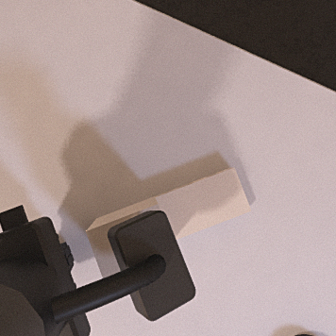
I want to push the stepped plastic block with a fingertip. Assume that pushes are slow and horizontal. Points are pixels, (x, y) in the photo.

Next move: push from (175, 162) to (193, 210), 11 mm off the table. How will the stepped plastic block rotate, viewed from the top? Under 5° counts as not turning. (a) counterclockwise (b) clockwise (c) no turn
b

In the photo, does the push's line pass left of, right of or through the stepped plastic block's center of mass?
Right of it

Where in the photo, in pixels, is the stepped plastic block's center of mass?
(148, 228)

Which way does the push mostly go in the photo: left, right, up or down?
down
